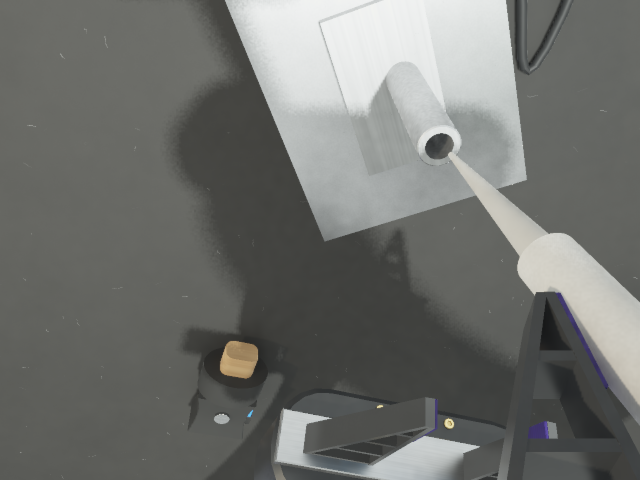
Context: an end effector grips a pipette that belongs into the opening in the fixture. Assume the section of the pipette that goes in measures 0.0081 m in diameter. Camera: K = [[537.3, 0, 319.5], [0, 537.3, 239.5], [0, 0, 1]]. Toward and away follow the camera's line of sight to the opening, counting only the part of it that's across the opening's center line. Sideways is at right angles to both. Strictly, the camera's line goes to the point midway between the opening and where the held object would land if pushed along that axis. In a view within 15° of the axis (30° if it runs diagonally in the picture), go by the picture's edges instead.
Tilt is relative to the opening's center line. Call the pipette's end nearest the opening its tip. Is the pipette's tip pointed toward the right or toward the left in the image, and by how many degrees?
Toward the left, 7°

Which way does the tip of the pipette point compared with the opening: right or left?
Left

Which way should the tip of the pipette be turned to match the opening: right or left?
Right

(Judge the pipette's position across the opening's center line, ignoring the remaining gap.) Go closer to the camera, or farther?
Farther.

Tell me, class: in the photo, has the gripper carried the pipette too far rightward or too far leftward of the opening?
It has carried it too far rightward.

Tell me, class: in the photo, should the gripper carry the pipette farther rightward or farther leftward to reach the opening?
It should carry it farther leftward.
